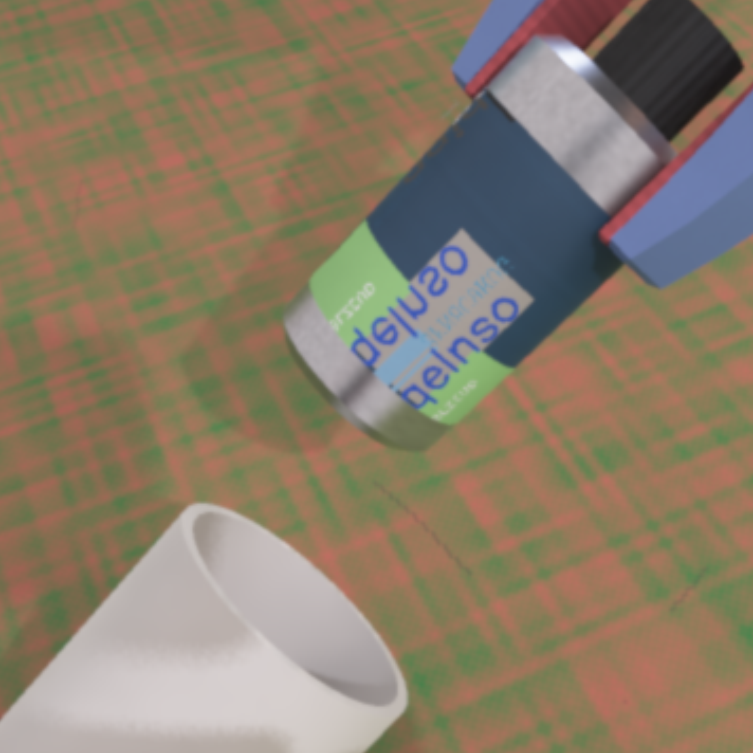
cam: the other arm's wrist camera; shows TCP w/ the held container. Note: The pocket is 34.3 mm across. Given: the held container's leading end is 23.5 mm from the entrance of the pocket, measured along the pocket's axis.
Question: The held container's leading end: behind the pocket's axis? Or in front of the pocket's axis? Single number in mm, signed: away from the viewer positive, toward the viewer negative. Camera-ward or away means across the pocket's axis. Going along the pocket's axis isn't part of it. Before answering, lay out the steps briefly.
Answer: Leading end at (349, 386), pocket at (298, 604)
Gap along the axis ≈ 23.5 mm
Pushed straight in, it lands at (239, 510)
Its miss has a component of 30.6 px away from the viewer
Scale that way ≈ 2.16 px/mm
Offset = 30.6 / 2.16 = 14.2 mm
=> 14.2

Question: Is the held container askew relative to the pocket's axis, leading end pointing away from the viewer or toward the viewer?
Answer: away

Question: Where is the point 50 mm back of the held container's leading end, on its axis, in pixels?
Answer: (627, 104)

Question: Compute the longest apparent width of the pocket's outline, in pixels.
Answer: 270 px

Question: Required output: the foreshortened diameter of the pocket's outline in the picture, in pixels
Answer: 83 px

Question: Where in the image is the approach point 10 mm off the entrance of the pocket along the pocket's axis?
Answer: (350, 548)
